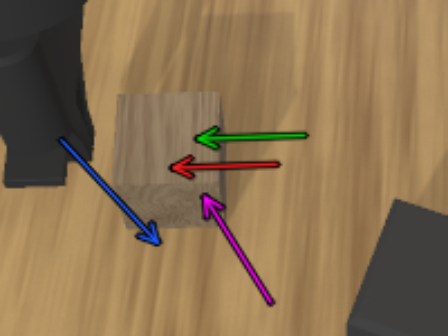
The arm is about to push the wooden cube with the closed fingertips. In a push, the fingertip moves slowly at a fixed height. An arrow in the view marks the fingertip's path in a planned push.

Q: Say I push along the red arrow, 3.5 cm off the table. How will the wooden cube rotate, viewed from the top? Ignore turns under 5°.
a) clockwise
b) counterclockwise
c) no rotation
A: a

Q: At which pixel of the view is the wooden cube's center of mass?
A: (172, 161)

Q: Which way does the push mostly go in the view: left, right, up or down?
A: left
